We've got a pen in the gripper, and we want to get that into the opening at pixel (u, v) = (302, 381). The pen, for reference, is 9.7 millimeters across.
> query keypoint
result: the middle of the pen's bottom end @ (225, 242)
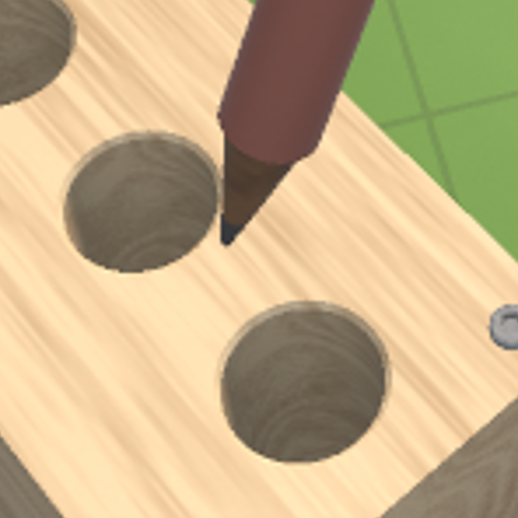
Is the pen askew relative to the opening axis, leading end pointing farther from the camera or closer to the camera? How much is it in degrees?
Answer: Closer, 8 degrees
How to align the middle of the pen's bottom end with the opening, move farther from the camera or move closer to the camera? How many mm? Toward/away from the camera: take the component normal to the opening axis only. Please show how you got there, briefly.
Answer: Leading end at (225, 242), opening at (302, 381)
Gap along the axis ≈ 12.6 mm
Pushed straight in, it lands at (237, 310)
Its miss has a component of 82.3 px farther from the camera
Scale that way ≈ 9.37 px/mm
Offset = 82.3 / 9.37 = 8.8 mm
Final answer: Closer, 8.8 mm
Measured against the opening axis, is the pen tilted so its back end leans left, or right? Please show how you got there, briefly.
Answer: Leading end at (225, 242)
20 mm back along its center line: (281, 93)
If it were straight, that would be at (206, 121)
The difference has a component of 78.3 px right
At about 11.43 px/mm, that's 78.3 / 11.43 = 6.9 mm
Its back end leans asin(6.9 / 20) = 20° that way, so its leading end points left
Final answer: Right
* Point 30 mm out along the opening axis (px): (281, 213)
